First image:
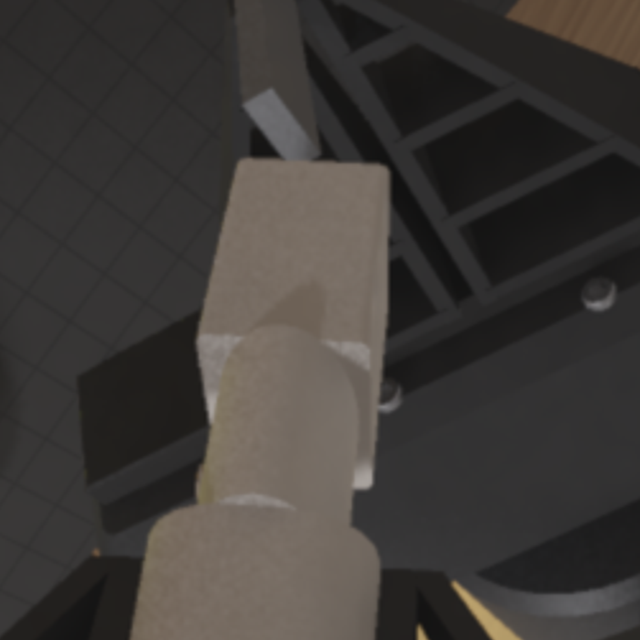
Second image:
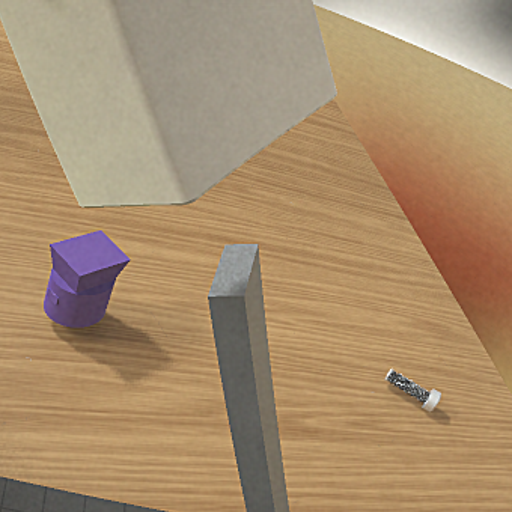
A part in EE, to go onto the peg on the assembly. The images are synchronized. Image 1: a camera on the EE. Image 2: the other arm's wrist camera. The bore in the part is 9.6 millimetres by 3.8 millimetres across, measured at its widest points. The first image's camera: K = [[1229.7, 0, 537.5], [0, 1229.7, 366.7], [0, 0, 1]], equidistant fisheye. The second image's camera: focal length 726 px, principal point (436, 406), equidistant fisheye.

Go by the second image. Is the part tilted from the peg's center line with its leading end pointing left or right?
Right

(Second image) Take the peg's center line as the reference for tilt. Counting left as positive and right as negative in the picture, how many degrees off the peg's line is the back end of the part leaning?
13°

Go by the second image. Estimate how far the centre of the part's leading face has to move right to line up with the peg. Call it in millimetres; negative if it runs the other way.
0.8

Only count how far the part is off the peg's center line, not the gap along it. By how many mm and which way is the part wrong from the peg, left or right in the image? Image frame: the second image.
0.8 mm left

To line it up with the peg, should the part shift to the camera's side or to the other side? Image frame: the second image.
the other side

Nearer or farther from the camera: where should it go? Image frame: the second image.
farther

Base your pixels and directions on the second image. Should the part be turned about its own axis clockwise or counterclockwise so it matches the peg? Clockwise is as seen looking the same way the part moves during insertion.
Counterclockwise
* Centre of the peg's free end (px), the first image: (282, 130)
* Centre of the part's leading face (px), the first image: (316, 239)
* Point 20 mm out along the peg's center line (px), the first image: (300, 263)
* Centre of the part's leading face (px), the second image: (211, 147)
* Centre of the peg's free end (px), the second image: (234, 268)
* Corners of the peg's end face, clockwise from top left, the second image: (225, 244), (258, 243), (244, 295), (207, 296)
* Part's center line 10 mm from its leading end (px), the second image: (169, 24)
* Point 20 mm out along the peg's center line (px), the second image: (213, 46)
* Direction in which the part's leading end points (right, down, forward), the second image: [0.19, 0.73, 0.66]
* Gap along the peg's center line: 13.0 mm
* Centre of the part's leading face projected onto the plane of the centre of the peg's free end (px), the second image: (227, 291)
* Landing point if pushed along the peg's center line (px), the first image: (303, 156)

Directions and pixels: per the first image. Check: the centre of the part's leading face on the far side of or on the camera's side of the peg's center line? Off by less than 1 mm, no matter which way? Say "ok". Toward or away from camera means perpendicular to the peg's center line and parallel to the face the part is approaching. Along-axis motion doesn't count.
Far side
